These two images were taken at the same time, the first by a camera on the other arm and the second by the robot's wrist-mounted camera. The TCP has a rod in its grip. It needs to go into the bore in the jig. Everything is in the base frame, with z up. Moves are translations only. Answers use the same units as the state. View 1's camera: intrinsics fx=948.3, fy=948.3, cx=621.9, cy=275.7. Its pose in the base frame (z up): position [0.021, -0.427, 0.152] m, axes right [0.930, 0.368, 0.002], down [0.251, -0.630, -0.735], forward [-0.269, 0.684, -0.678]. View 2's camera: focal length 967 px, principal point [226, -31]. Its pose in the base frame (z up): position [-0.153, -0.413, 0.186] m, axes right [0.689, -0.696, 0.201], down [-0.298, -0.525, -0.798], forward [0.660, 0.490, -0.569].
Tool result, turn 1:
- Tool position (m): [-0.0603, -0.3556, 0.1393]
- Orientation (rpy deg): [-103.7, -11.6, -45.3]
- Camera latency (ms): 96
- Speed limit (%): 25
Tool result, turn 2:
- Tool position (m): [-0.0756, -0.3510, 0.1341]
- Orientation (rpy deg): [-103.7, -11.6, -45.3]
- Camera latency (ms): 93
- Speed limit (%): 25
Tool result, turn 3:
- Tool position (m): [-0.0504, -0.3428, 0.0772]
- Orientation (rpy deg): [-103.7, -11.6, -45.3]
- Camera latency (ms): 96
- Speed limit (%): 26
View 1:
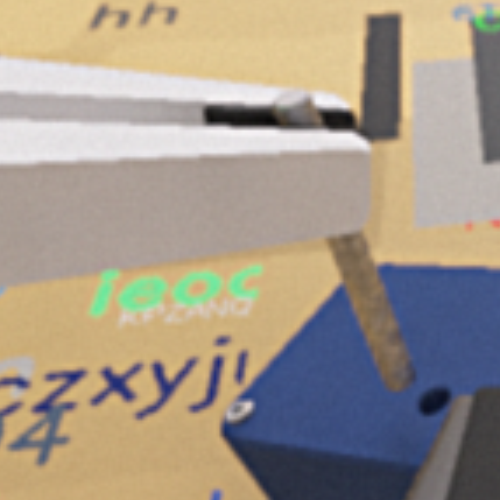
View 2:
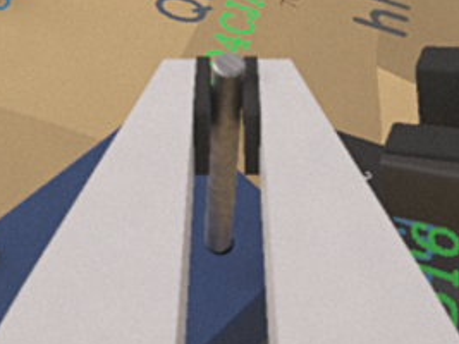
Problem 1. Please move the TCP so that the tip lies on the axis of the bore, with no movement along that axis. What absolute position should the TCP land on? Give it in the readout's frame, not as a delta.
[-0.0481, -0.3411, 0.0779]

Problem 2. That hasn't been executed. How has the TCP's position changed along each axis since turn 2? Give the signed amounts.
[0.0252, 0.0082, -0.0569]

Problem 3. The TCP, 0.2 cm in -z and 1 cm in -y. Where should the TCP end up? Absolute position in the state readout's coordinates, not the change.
[-0.0504, -0.3528, 0.0752]

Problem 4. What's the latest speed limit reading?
26%
